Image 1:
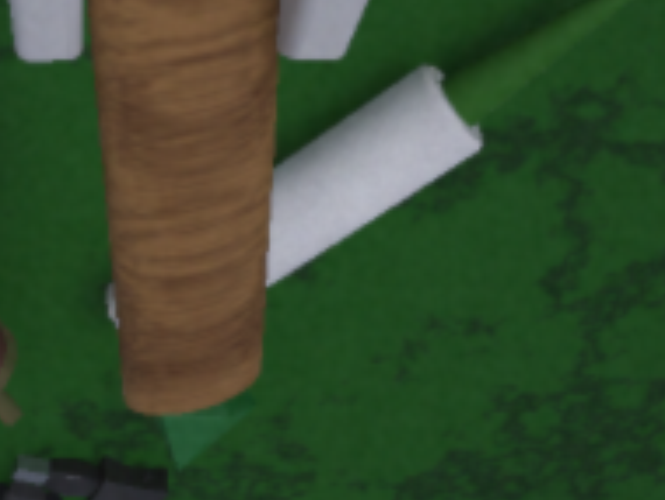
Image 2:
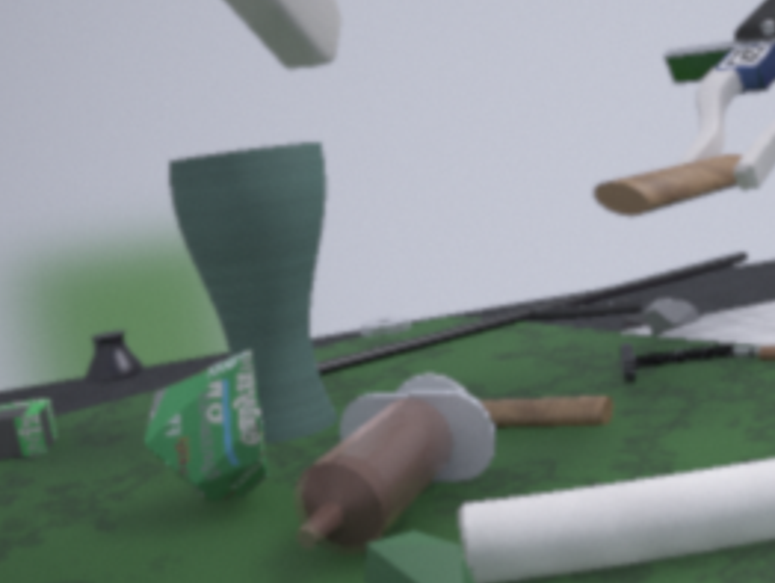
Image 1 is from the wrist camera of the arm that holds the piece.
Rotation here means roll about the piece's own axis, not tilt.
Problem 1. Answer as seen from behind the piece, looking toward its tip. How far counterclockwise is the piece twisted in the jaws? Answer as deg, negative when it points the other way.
+16

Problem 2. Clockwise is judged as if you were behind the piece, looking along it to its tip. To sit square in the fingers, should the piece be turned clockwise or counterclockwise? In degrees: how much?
clockwise, 16°
